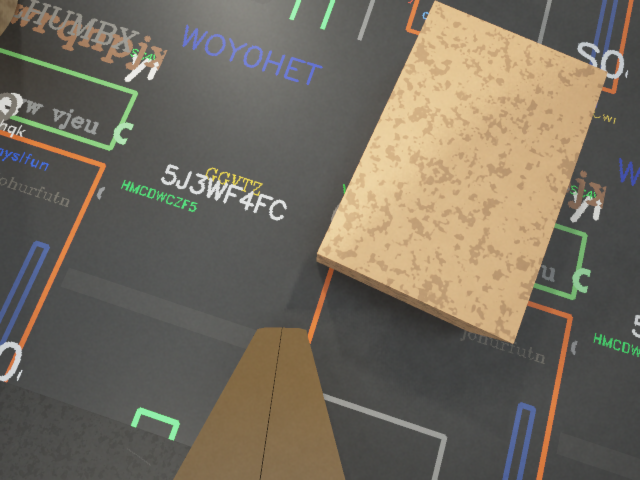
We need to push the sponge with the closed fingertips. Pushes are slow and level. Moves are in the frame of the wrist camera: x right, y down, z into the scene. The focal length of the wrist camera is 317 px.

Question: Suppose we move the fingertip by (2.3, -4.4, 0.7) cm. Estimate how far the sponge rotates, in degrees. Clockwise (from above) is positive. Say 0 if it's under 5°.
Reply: 11
